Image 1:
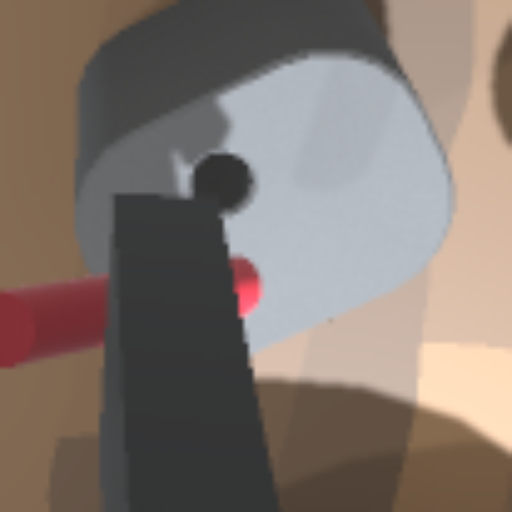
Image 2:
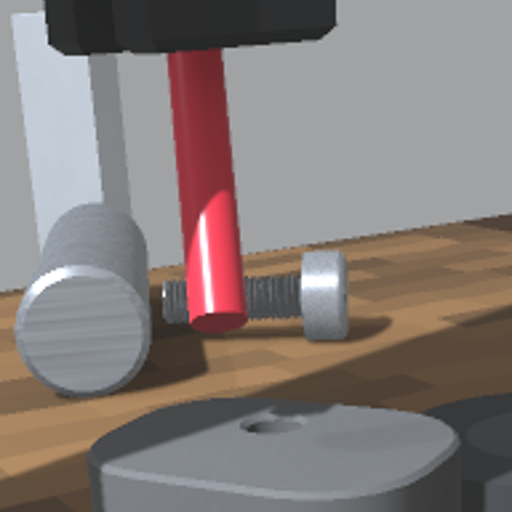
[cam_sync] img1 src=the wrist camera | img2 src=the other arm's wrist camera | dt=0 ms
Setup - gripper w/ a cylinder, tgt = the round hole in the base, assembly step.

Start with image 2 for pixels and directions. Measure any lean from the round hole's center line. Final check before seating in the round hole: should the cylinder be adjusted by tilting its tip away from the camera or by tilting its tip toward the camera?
It should be adjusted by tilting its tip 33.5° away from the camera.
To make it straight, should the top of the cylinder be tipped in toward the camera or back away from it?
It should be tipped 33.5 degrees in toward the camera.
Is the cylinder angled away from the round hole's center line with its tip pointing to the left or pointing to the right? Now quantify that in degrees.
1.4° right
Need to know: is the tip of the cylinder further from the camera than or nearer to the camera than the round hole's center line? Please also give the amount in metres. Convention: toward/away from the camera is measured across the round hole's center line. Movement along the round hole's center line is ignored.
0.0035 m nearer
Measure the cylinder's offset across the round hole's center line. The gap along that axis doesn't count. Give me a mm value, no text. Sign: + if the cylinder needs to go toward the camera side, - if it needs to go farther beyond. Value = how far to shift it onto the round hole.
-3.5
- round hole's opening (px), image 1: (222, 183)
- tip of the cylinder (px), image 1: (233, 285)
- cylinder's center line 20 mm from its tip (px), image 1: (139, 303)
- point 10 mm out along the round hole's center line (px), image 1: (229, 218)
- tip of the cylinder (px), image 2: (219, 322)
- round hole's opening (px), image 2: (273, 423)
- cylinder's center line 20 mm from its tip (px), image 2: (202, 144)
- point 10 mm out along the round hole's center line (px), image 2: (267, 332)
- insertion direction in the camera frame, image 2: [0.07, 0.93, 0.36]
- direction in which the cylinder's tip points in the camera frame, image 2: [0.09, 0.97, -0.22]
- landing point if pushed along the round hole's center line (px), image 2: (227, 436)
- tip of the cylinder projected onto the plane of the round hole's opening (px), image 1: (224, 239)
